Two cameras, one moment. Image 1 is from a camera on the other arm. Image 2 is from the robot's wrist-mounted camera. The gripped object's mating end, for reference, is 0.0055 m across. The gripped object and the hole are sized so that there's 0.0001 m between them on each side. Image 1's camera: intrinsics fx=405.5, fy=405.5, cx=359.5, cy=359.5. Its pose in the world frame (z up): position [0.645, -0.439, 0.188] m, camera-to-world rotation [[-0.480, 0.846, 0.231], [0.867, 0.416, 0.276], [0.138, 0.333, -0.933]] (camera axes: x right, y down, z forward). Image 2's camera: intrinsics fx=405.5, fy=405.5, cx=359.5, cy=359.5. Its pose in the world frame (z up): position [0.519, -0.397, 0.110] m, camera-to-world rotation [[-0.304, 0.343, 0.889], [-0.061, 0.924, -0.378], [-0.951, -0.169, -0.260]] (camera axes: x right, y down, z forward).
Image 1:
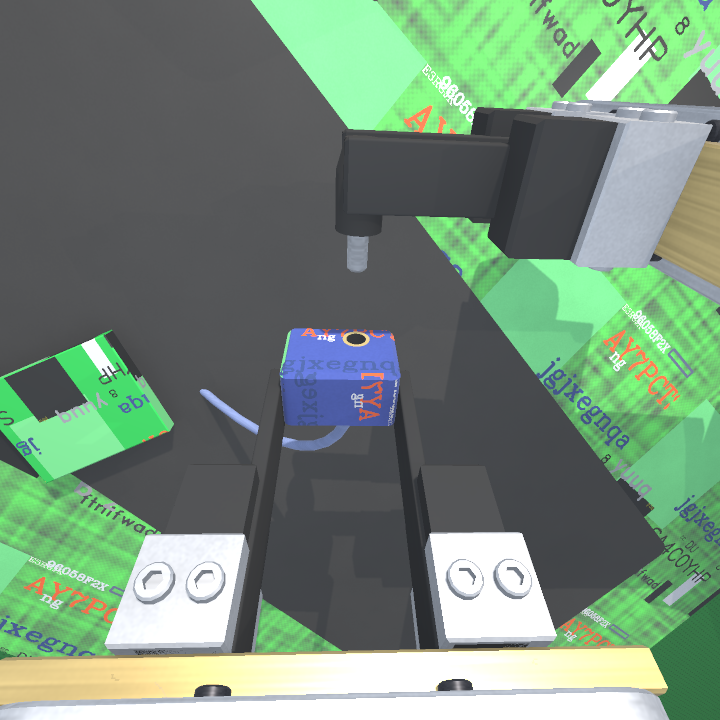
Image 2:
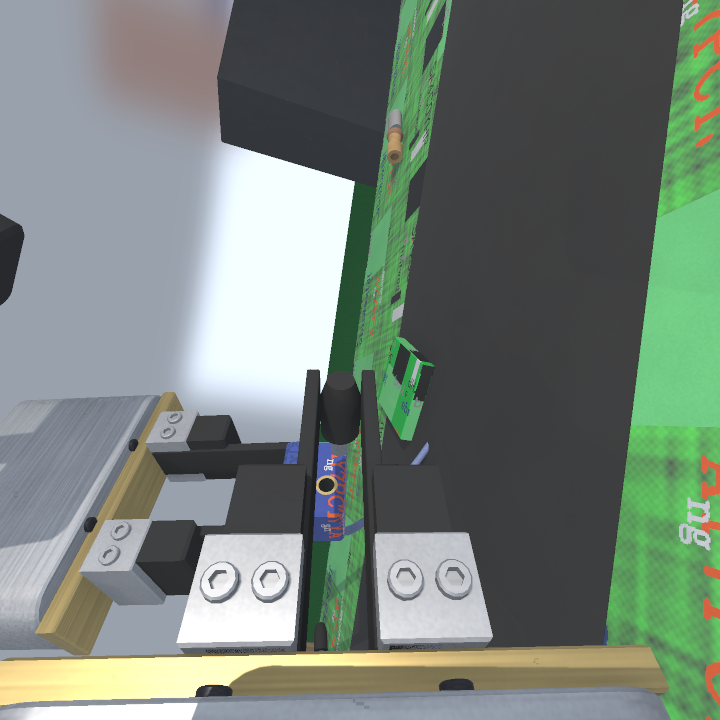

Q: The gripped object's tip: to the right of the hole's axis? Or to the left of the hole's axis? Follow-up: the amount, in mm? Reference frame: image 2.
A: Right, 5.4 mm
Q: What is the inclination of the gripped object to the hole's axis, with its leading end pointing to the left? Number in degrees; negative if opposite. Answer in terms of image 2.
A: +2
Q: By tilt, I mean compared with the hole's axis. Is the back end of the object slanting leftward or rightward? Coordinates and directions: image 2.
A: It slants rightward.
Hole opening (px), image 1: (356, 339)
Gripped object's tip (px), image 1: (356, 269)
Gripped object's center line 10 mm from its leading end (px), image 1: (358, 233)
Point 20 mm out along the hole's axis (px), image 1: (358, 275)
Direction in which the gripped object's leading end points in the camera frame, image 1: [-0.05, 0.82, 0.56]
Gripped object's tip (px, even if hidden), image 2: (339, 451)
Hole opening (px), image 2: (326, 485)
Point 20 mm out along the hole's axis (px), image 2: (323, 450)
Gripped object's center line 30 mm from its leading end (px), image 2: (340, 385)
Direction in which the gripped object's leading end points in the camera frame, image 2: [-0.04, 0.76, 0.65]
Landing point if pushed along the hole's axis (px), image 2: (341, 484)
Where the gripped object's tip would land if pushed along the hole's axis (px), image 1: (354, 329)
